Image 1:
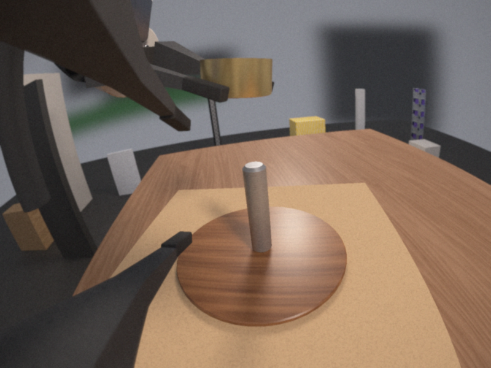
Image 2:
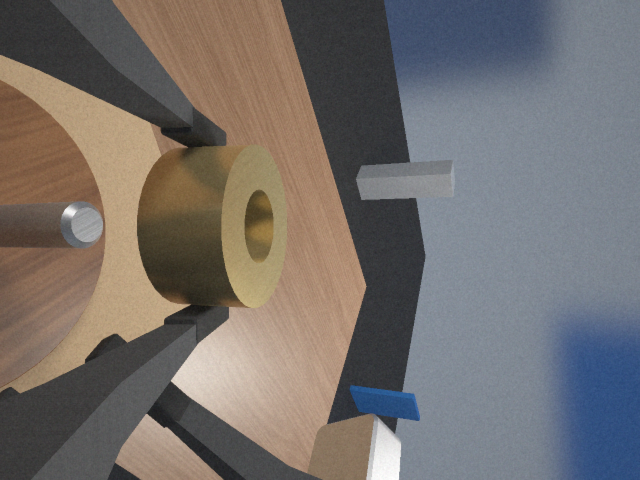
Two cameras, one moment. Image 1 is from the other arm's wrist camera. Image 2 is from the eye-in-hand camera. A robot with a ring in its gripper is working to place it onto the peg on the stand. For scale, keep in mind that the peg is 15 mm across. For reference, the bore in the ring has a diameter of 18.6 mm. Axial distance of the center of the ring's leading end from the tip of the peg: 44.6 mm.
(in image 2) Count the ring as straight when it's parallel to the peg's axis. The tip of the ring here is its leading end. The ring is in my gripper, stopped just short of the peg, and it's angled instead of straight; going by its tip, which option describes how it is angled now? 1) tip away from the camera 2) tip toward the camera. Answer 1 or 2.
2

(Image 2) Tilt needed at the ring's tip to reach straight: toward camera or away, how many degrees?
Away, 8°

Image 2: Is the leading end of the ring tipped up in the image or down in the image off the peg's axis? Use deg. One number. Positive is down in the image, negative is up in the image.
-1

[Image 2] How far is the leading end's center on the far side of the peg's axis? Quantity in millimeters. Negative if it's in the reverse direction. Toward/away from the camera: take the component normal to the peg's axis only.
-6.1
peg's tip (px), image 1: (253, 164)
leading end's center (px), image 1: (236, 93)
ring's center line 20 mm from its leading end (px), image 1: (236, 59)
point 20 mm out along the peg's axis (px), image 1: (250, 133)
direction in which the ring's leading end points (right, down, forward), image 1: [0.00, 0.87, 0.50]
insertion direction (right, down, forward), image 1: [0.11, 0.90, 0.42]
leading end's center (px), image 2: (188, 225)
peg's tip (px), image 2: (87, 224)
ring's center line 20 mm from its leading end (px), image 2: (258, 226)
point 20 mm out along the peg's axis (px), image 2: (135, 224)
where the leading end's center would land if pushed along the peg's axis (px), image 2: (69, 227)
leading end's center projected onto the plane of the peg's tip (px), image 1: (245, 164)
